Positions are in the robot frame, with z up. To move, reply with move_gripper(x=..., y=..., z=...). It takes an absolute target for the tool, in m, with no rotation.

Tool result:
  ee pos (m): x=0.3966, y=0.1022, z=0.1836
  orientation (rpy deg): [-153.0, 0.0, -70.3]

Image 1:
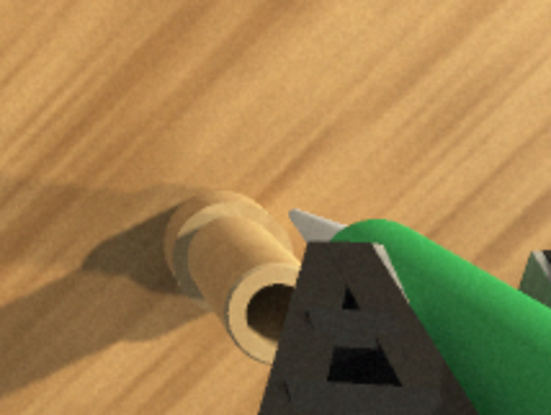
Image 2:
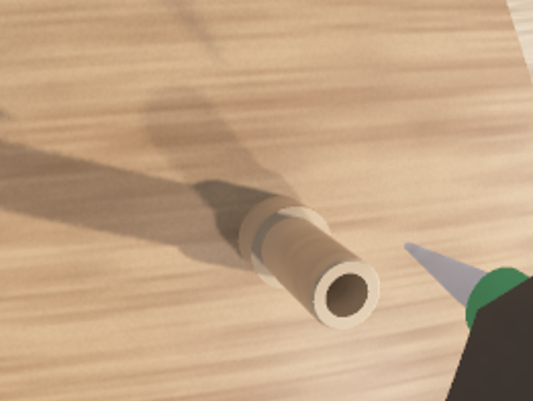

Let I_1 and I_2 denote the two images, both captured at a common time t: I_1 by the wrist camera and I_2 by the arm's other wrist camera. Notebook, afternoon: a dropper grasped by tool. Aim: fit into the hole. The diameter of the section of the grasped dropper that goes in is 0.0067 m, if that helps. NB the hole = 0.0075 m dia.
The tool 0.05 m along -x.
move_gripper(x=0.3466, y=0.1022, z=0.1836)
